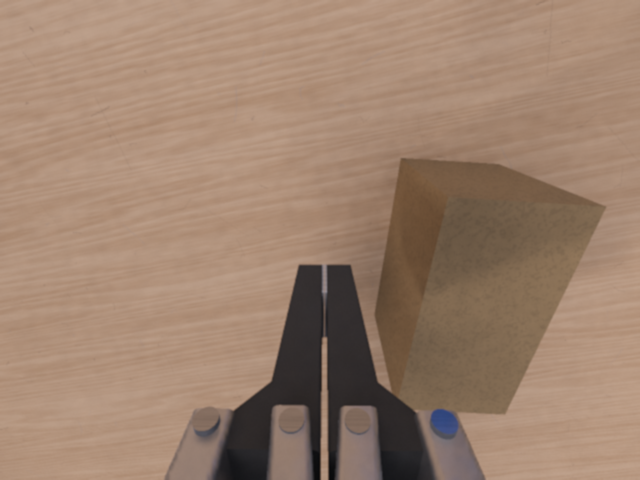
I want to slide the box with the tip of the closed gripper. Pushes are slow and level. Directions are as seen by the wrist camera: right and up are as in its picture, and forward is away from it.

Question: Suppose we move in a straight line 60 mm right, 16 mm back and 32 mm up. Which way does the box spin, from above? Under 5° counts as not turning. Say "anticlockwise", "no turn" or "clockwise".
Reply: clockwise

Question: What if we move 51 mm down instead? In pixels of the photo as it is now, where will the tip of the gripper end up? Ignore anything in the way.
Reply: (324, 425)

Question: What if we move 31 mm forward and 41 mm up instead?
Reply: (323, 189)
